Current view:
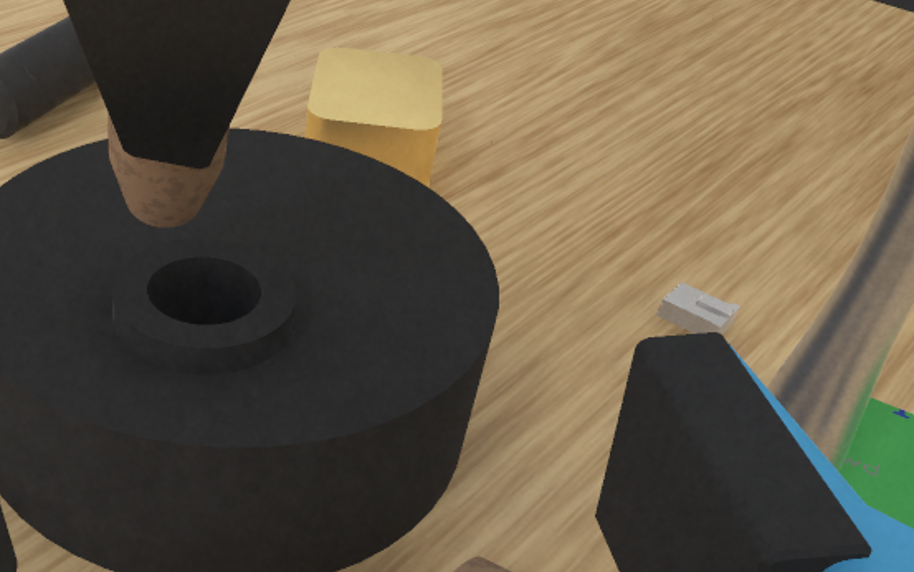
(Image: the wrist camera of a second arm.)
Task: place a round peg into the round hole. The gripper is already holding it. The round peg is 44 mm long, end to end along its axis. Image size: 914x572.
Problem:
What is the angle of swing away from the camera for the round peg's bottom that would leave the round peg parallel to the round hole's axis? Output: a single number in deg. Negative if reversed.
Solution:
-18

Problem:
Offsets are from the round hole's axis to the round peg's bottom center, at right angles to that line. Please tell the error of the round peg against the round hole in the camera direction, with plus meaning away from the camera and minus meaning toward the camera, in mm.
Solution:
+10.5 mm

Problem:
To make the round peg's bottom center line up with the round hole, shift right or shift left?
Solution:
right

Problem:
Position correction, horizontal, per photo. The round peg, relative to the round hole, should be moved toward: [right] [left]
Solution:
Right

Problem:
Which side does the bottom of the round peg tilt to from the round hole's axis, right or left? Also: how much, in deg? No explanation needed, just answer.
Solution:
left, 3°

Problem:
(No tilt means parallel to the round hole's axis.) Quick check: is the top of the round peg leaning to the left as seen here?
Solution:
No.
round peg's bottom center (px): (163, 197)
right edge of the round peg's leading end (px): (201, 200)
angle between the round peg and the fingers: 0°
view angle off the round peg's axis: 40°
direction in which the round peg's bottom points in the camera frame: [-0.13, 0.50, 0.86]
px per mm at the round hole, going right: 5.7
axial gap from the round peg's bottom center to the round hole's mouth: 12.2 mm
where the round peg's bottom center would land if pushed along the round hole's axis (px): (163, 255)
